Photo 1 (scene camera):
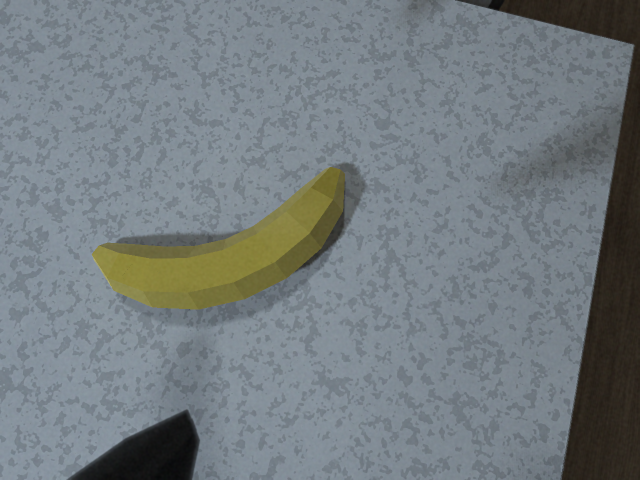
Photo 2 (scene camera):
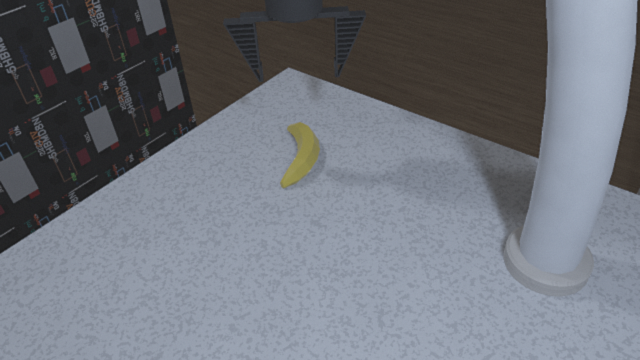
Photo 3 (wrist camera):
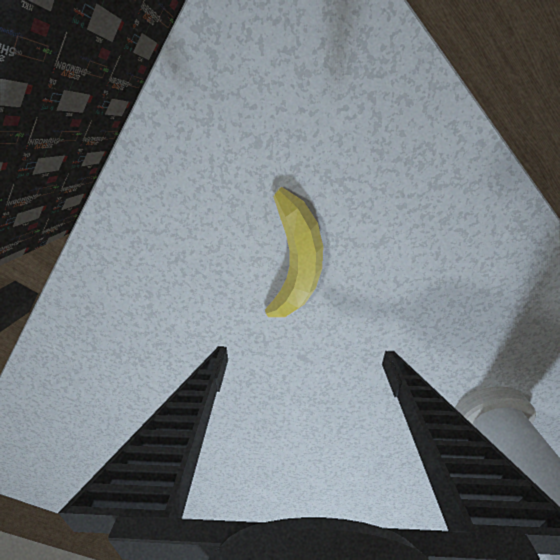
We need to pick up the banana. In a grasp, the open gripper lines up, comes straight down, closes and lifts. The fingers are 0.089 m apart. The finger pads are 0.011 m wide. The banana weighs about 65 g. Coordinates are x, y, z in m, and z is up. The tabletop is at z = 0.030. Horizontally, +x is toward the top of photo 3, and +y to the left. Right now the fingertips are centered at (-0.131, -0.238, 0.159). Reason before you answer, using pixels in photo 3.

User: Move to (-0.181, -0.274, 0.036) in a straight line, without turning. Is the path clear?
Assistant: Path of the gripper's tip: (304, 355) to (331, 307)
Height above the table: 0.129 m to 0.006 m
After 0.118 m, a finger hits the banana at (284, 306).
Answer: No.
